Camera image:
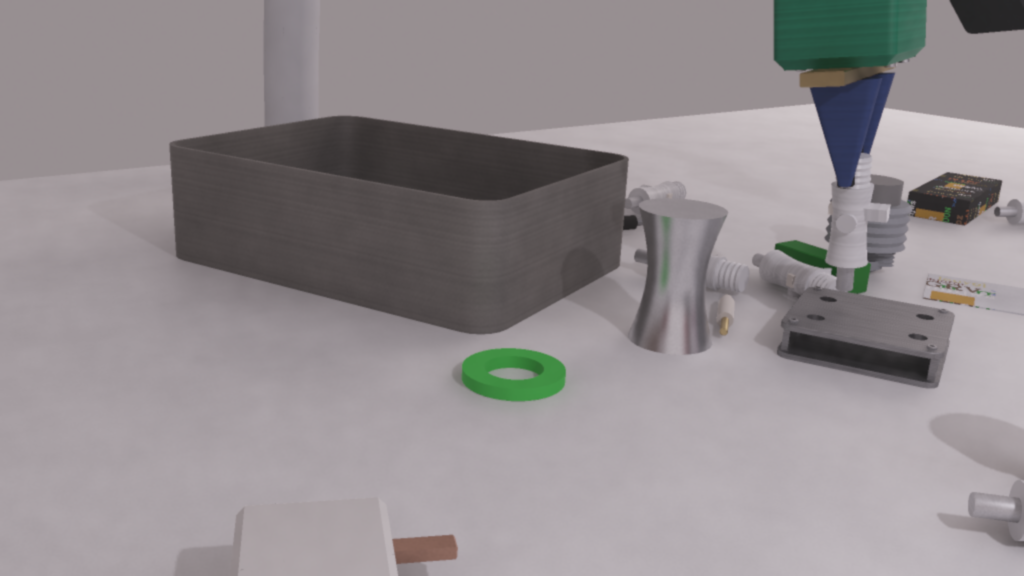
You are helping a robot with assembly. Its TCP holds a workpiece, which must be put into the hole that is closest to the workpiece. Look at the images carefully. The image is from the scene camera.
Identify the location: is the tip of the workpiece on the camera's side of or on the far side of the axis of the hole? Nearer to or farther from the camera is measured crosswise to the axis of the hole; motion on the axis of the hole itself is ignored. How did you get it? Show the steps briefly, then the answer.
Bottom at [844, 288], hole at [828, 299]
Gap along the axis ≈ 8.3 mm
Pushed straight in, it lands at [841, 304]
Its miss has a component of 3.6 px towards the camera
Scale that way ≈ 0.6 px/mm
Offset = 3.6 / 0.6 = 6.0 mm
=> Camera's side
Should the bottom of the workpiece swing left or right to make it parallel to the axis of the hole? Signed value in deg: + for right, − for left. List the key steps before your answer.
Bottom at [844, 288]
30 mm back along its center line: [848, 229]
If it were straight, that would be at [853, 229]
The difference has a component of 4.6 px left
At about 2.21 px/mm, that's 4.6 / 2.21 = 2.1 mm
Its tail end leans asin(2.1 / 30) = 4° that way, so its bottom points right
=> -4
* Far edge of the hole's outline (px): [828, 296]
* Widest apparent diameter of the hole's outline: 18 px
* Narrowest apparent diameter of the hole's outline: 5 px
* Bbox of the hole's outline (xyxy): [819, 296, 837, 302]
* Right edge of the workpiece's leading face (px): [852, 289]
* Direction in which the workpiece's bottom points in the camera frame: [0.04, 0.94, 0.34]
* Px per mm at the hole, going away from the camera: 0.6
